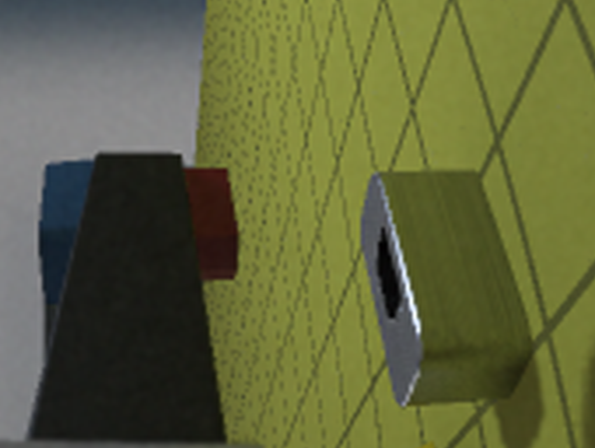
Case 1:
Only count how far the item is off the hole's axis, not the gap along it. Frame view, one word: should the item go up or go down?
down

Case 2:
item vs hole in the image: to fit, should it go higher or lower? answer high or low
low

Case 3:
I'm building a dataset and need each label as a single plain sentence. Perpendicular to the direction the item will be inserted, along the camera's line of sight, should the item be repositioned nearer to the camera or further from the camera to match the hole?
It should be repositioned further from the camera.

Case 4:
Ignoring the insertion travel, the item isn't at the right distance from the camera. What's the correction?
Move it farther from the camera.
